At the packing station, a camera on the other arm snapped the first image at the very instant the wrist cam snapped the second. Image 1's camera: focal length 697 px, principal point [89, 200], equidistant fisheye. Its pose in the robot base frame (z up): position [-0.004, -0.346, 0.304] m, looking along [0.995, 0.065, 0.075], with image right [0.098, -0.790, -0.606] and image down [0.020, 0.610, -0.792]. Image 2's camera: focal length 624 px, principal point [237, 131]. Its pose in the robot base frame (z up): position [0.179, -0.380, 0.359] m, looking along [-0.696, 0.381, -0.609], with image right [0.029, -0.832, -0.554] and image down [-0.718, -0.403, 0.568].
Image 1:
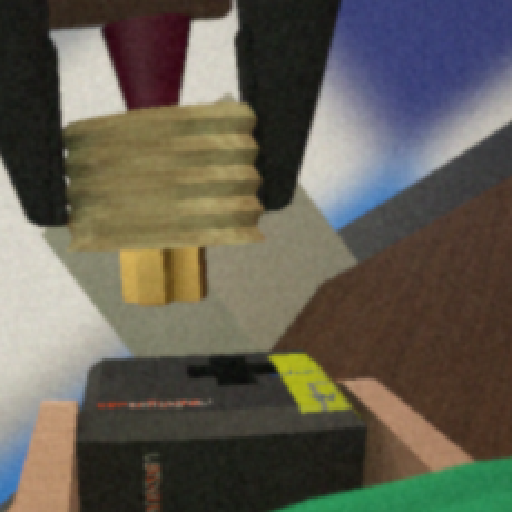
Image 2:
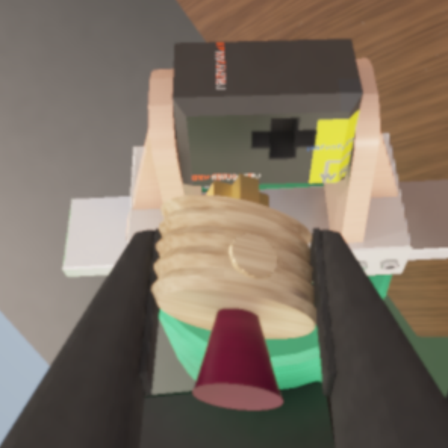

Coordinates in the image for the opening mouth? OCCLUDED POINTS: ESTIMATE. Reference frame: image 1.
[232, 369]
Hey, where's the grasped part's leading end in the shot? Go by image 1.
[165, 300]
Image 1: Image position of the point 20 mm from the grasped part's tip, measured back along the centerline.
[156, 152]
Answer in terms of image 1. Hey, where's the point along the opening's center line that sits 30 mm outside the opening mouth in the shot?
[229, 157]
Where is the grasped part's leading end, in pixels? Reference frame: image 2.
[238, 192]
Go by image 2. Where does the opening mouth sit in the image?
[283, 139]
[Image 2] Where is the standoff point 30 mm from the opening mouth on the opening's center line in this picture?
[298, 280]
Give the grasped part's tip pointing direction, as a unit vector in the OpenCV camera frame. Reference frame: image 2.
[0.00, -0.70, 0.72]
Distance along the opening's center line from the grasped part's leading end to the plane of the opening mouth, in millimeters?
11.1 mm
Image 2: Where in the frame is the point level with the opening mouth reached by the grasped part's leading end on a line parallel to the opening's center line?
[236, 146]
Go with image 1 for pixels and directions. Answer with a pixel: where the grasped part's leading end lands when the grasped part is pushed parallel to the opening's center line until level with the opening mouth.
[167, 376]
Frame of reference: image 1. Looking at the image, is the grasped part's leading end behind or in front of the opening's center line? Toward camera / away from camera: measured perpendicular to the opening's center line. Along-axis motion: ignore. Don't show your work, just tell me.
in front
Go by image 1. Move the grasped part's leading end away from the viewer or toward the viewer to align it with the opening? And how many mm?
2.7 mm away
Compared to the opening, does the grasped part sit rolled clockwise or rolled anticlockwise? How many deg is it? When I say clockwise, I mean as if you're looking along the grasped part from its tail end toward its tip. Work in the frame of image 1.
22° clockwise
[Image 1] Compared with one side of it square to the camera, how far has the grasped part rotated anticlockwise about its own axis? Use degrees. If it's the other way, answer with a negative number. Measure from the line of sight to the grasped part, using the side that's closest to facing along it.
-20
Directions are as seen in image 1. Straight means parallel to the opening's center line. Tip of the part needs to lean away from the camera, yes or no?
Yes
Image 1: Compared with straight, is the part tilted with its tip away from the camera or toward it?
It's tilted with its tip toward the camera.
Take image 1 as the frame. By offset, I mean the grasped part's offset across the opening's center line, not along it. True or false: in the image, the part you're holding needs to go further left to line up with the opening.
False
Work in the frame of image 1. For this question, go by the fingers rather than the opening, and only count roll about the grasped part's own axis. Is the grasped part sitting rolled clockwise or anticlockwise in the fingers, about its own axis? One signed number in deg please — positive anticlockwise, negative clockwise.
-22
